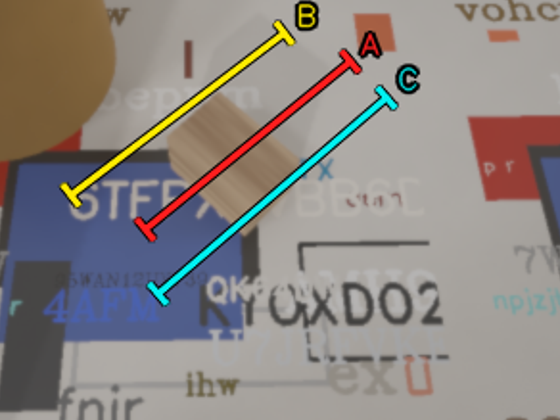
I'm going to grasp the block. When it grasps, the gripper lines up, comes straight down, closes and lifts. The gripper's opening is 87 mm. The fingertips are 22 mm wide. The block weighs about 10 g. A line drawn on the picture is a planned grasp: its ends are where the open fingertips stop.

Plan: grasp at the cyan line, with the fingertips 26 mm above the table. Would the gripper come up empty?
Yes
